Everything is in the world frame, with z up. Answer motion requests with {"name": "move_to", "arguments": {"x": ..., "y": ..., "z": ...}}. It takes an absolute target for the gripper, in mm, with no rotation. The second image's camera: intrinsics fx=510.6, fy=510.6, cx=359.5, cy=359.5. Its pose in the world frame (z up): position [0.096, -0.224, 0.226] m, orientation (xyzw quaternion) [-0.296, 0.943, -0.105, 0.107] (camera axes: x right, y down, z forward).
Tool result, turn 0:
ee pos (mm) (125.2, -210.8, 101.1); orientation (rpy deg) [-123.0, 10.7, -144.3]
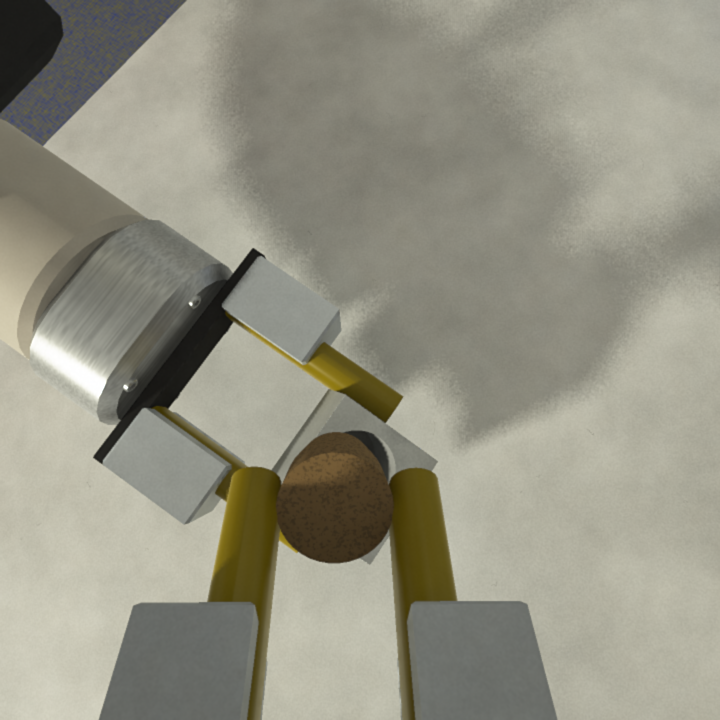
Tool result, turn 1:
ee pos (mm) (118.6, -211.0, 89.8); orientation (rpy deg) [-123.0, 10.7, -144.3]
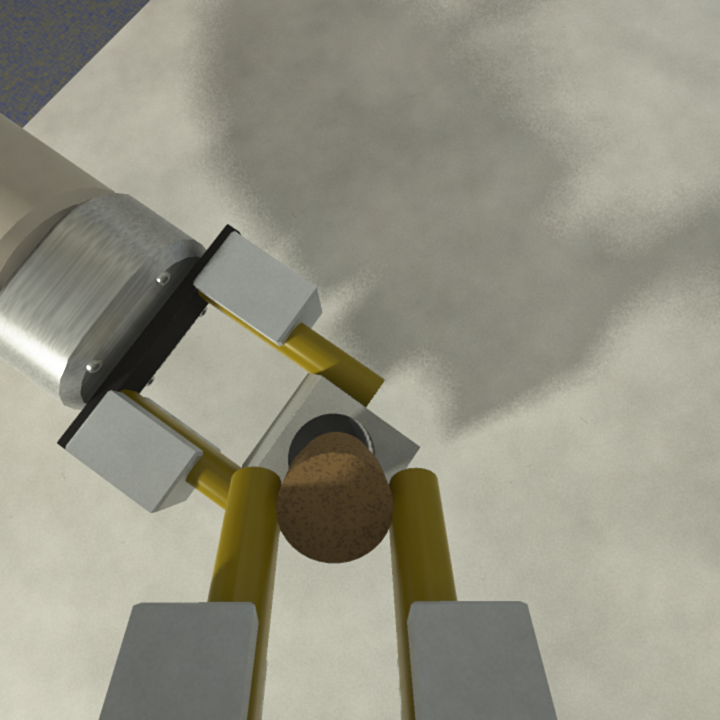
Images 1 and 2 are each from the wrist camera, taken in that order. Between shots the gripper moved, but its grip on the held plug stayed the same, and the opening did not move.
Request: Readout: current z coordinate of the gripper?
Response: 89.8 mm
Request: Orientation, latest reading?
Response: [-123.0, 10.7, -144.3]
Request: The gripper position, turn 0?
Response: (125.2, -210.8, 101.1)
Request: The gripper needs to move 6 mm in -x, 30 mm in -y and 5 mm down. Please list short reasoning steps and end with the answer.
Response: Now at (118.6, -211.0, 89.8)
Move by (-6.0, -30.0, -5.0)
x: 118.6 - 6.0 = 112.6
y: -211.0 - 30.0 = -241.0
z: 89.8 - 5.0 = 84.8
Answer: {"name": "move_to", "arguments": {"x": 112.6, "y": -241.0, "z": 84.8}}
